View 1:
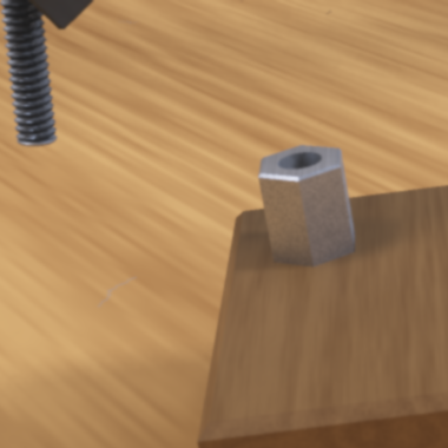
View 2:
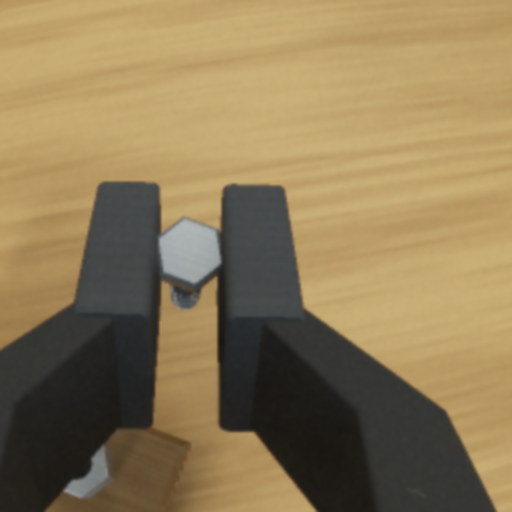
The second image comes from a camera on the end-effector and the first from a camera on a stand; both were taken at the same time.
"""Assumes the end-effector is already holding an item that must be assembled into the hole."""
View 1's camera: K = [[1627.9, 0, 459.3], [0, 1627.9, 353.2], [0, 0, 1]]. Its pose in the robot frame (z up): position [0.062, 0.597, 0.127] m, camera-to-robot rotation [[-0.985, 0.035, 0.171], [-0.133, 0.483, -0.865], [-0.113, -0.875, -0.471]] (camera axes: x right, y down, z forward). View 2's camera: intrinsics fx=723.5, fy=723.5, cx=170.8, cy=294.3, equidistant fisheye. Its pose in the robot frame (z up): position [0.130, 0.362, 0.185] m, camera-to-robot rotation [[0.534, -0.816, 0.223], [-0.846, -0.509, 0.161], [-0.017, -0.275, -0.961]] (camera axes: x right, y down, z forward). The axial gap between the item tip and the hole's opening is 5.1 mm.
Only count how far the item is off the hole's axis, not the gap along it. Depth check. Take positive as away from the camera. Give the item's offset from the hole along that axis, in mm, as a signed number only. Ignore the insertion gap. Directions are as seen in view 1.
+15

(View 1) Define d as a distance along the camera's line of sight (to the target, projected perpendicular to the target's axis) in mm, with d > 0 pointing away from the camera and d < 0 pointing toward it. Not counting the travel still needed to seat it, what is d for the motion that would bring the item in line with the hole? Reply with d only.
-15

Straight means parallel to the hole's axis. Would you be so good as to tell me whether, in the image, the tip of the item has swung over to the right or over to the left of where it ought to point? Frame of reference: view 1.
It has swung 7° over to the left.

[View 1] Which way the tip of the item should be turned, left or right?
It should be turned to the right.

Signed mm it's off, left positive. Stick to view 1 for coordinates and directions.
37 mm

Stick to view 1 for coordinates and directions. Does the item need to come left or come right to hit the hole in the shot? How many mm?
Right, 37 mm

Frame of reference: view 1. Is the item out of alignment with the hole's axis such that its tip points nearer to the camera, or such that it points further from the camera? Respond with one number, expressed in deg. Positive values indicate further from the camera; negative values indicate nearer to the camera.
-2

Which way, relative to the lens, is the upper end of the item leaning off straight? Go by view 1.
Away from the lens
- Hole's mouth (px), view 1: x=299, y=160
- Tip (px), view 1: x=37, y=141
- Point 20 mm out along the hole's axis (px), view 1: x=276, y=26
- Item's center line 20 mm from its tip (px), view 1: x=21, y=6
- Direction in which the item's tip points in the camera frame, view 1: [0.00, 0.91, 0.42]
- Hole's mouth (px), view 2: x=76, y=463
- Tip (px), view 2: x=185, y=295
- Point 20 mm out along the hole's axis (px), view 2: x=58, y=458
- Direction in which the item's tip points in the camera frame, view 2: [0.00, 0.15, 0.99]
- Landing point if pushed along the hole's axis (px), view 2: x=185, y=302
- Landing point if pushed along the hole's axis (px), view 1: x=45, y=173
